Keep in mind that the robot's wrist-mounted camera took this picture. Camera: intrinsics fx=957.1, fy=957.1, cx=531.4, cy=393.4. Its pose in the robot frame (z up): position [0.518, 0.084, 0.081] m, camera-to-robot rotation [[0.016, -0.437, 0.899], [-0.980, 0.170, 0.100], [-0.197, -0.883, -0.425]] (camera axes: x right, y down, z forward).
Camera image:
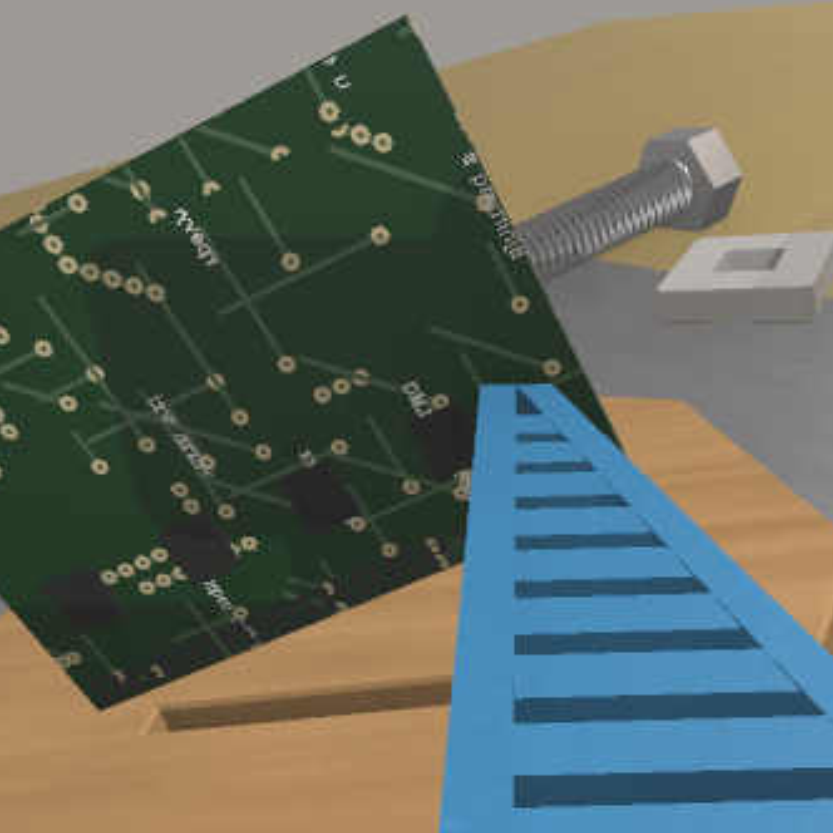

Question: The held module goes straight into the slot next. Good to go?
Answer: Not yet. Swing the held module's upper end 13° right and 6° to the near side, pivoting on its leading end. Roll it 5° clockwise, as seen from its upper end. Shift the held module 4.2 mm right and 2.0 mm to the near side. Then push it straight in.
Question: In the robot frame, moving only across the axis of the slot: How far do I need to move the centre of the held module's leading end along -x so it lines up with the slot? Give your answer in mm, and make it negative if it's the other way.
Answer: 0.4
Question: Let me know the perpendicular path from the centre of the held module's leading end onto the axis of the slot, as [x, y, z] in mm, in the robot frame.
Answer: [-0.4, -4.7, 0.0]
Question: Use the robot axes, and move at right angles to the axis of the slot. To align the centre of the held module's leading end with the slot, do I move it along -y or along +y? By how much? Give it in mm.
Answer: -y, 4.7 mm
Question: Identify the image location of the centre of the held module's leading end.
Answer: (356, 603)
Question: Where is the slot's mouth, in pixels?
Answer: (429, 691)
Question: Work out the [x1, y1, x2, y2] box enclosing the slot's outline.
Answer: [144, 648, 738, 731]
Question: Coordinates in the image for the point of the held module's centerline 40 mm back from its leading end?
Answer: (131, 270)
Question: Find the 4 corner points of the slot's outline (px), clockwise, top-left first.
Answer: (157, 707), (734, 648), (738, 672), (144, 731)
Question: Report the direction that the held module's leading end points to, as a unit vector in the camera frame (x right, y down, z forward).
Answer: [0.43, 0.82, 0.38]
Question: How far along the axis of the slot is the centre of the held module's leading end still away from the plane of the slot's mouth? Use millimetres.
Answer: 12.8 mm
